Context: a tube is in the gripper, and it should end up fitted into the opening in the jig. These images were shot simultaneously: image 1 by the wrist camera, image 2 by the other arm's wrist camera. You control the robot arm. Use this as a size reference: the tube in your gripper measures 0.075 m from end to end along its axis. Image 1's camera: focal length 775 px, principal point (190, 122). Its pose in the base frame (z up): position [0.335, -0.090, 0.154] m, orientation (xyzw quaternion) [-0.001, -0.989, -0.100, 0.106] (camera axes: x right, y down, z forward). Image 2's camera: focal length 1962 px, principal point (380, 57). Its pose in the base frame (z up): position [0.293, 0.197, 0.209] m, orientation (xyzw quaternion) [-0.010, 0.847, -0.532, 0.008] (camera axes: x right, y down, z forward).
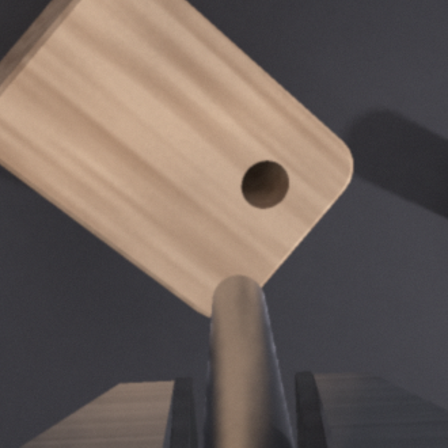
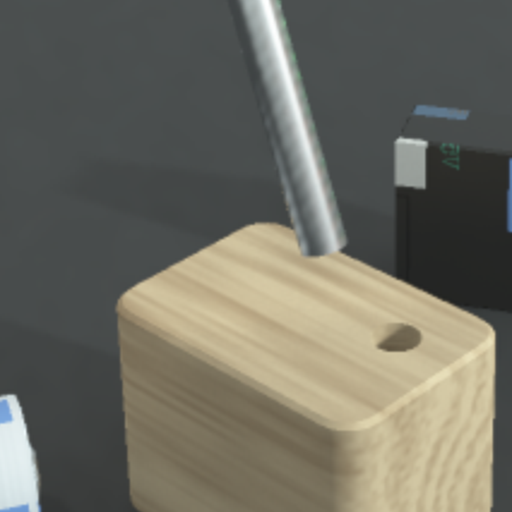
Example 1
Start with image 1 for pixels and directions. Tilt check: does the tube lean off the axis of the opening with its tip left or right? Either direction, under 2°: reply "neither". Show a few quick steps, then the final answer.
Tip at (238, 301)
30 mm back along its center line: (243, 380)
If it were straight, that would be at (322, 431)
The difference has a component of 75.5 px left
At about 10.03 px/mm, that's 75.5 / 10.03 = 7.5 mm
Its rear end leans asin(7.5 / 30) = 14° that way, so its tip points right
=> Right
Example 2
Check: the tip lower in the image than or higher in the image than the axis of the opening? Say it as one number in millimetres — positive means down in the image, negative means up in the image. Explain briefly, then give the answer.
Tip at (238, 301), opening at (265, 184)
Gap along the axis ≈ 21.8 mm
Pushed straight in, it lands at (202, 244)
Its miss has a component of 55.1 px down in the image
Scale that way ≈ 5.94 px/mm
Offset = 55.1 / 5.94 = 9.3 mm
=> +9.3
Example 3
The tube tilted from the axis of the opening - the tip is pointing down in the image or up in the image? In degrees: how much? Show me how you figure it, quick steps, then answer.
Tip at (238, 301)
30 mm back along its center line: (243, 380)
If it were straight, that would be at (322, 431)
The difference has a component of 51.5 px up in the image
At about 9.45 px/mm, that's 51.5 / 9.45 = 5.4 mm
Its rear end leans asin(5.4 / 30) = 10° that way, so its tip points down in the image
=> 10° down
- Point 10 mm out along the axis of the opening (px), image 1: (285, 203)
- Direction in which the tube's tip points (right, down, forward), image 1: [0.05, -0.02, 1.00]
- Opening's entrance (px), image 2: (395, 337)
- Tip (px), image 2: (323, 247)
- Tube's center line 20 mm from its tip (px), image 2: (287, 119)
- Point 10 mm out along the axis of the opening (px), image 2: (395, 282)
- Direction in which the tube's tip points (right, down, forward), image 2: [0.25, 0.94, 0.25]
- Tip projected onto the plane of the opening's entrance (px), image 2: (326, 372)
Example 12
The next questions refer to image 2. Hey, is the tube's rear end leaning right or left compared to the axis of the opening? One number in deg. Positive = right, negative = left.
-14
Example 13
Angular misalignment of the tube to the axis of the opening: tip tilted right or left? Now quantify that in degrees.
14° right
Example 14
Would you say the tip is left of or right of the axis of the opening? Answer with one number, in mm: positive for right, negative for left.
-10.6
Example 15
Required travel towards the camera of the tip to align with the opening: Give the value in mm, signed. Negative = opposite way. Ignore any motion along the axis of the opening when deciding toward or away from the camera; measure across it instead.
-9.1
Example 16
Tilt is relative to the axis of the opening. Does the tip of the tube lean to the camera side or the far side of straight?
It leans to the camera side, by 11°.
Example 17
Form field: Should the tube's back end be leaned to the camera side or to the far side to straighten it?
The back end should be leaned 11° to the camera side.
